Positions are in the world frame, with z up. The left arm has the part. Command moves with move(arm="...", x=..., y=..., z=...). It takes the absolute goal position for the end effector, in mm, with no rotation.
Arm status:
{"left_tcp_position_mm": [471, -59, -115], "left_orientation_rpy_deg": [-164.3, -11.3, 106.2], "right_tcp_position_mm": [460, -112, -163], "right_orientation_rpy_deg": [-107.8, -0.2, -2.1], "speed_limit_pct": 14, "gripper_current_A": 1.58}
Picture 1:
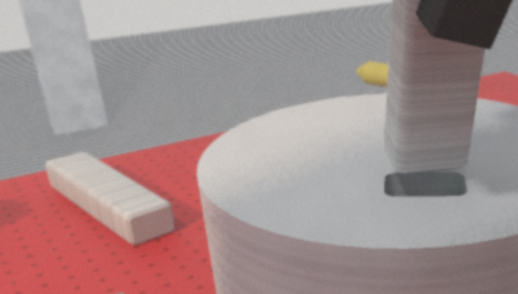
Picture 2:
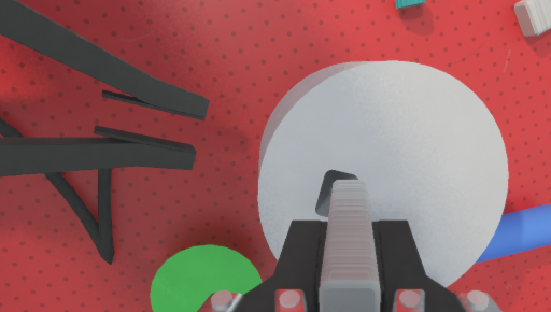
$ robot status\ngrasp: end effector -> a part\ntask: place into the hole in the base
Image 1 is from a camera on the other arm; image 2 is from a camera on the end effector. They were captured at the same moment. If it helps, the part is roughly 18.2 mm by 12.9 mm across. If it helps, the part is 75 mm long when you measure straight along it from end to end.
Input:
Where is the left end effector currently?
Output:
[471, -59, -115]

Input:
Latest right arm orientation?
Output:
[-107.8, -0.2, -2.1]
